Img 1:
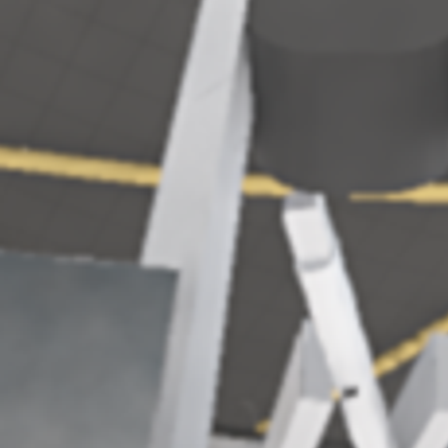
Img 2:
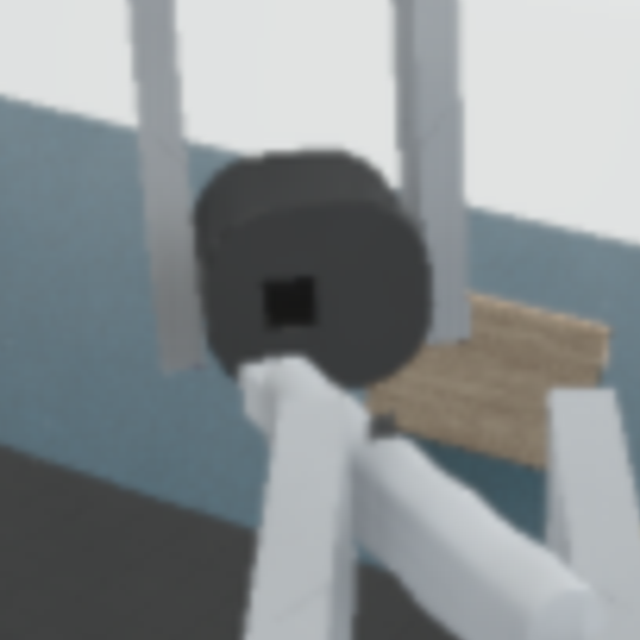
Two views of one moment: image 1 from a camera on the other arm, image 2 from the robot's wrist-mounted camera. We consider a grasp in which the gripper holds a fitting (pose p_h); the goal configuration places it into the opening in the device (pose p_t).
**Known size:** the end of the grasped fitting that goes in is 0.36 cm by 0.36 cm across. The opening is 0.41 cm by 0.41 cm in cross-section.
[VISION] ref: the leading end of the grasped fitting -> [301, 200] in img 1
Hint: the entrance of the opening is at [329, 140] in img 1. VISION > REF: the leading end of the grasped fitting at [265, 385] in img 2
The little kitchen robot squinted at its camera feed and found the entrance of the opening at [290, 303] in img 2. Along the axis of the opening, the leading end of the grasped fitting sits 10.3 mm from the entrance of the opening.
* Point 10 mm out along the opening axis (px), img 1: [331, 213]
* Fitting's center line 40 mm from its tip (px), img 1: [373, 438]
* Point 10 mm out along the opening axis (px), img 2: [304, 351]
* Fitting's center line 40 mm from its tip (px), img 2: [486, 585]
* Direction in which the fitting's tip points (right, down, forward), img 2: [-0.38, -0.08, 0.92]
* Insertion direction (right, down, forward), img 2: [-0.20, -0.22, 0.96]
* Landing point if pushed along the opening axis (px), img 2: [253, 333]
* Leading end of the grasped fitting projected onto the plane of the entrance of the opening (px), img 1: [298, 125]

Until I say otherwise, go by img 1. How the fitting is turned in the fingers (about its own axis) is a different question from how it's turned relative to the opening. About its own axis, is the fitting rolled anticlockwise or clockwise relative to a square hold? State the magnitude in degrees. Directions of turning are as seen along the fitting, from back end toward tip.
Hard to tell from this view: somewhere between 14° clockwise and 21° anticlockwise. A closer look or another angle would help.

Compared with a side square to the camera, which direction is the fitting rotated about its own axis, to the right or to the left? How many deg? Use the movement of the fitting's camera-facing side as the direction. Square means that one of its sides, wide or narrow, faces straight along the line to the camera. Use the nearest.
Unclear from this view: somewhere between 31° left and 8° right. I'd look again from closer, or from another side.

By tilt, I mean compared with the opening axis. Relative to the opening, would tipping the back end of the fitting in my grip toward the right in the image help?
No

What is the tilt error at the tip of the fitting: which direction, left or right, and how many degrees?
Left, 11°

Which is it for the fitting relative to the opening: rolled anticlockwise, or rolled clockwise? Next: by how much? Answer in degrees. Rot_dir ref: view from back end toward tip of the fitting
Can't tell exactly from this view: somewhere between 6° clockwise and 29° anticlockwise. I'd look again from closer, or from another side.

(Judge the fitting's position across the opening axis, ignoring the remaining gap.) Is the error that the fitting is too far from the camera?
Yes

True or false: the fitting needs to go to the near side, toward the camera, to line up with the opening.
True

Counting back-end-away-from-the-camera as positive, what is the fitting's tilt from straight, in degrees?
-8 degrees

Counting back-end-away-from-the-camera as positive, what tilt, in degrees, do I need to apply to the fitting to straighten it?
8 degrees
